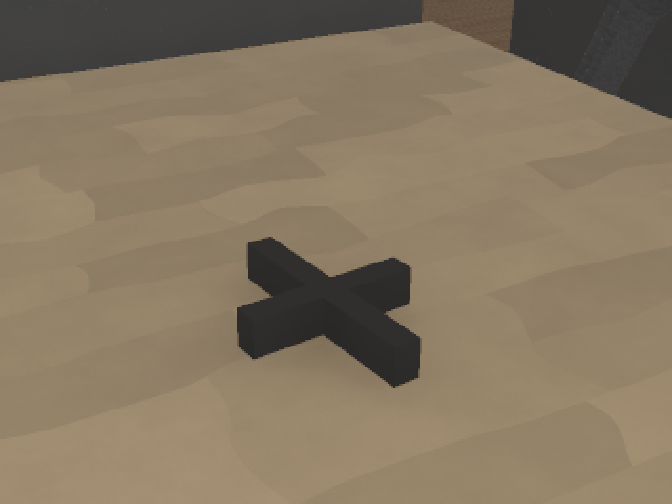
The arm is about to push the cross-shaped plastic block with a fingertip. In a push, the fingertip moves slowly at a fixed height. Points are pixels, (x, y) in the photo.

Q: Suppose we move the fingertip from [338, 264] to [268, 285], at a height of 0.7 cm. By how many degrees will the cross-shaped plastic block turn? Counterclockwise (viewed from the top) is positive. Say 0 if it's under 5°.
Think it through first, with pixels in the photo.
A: In the photo, it goes mostly left.
The center of mass is at [327, 305]. Projected to the push's height, it's at [327, 312].
The push's line passes above the center of mass.
Pushing left, above the center of mass, turns it counterclockwise.
Answer: 20
